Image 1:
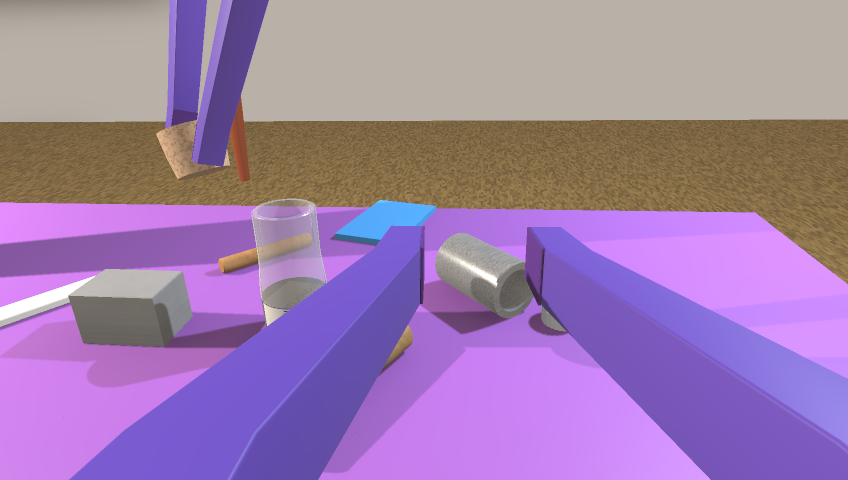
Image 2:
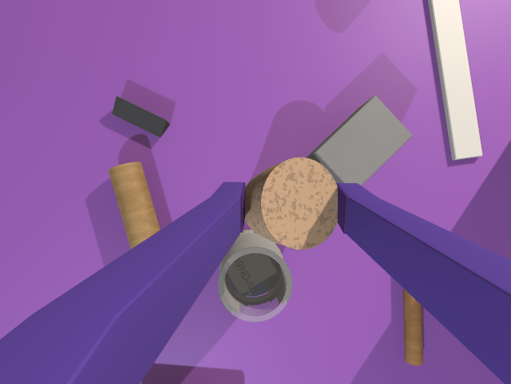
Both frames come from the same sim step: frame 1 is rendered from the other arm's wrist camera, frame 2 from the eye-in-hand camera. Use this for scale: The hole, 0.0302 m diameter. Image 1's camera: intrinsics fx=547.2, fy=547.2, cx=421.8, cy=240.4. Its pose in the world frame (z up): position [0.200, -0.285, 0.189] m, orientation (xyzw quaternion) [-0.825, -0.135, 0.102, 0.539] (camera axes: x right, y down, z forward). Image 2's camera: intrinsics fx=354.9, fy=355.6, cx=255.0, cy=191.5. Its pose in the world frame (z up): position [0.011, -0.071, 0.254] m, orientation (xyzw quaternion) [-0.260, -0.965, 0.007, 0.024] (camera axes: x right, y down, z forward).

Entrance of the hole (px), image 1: [283, 208]
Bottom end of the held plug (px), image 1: [204, 172]
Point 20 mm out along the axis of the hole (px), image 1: [279, 175]
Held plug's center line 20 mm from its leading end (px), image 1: [191, 135]
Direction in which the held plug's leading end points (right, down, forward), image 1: [0.28, 0.95, 0.13]
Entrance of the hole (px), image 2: [255, 284]
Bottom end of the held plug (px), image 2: [271, 204]
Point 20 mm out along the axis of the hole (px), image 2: [257, 295]
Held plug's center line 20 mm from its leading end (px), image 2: [296, 203]
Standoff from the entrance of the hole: 28.3 mm
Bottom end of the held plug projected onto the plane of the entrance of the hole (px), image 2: [266, 204]
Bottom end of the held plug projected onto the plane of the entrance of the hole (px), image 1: [213, 223]

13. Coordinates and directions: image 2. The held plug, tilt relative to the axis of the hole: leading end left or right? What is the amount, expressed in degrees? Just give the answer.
Left, 22°

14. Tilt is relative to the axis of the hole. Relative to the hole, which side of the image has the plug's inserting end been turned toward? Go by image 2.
Left

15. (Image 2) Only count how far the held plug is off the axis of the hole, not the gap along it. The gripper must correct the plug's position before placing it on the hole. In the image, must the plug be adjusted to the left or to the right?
To the left

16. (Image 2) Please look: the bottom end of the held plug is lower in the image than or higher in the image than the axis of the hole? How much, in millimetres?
Higher, 38.7 mm

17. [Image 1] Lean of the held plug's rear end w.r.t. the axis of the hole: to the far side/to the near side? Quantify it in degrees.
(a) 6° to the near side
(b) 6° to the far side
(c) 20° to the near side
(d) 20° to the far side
d

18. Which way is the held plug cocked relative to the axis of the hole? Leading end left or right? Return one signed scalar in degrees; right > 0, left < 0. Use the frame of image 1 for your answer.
+9
